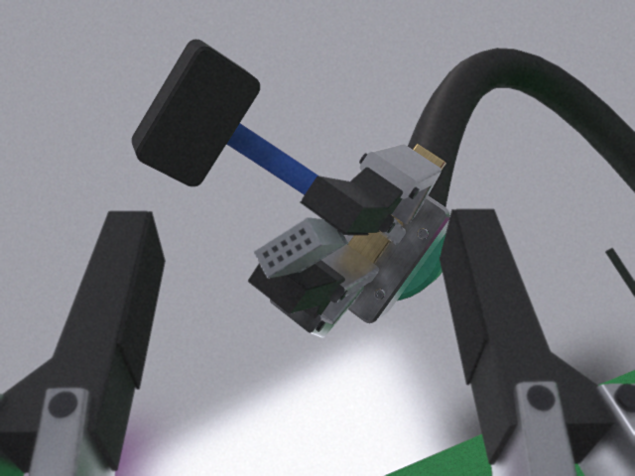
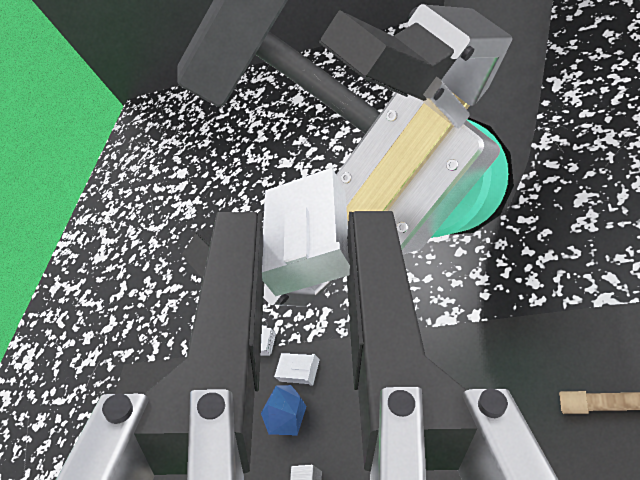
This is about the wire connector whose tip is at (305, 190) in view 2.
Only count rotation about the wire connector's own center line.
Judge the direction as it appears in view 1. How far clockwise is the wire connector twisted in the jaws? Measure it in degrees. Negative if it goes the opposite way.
24
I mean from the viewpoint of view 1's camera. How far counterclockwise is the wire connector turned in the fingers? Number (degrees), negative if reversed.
-24
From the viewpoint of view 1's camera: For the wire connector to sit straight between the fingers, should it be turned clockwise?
no
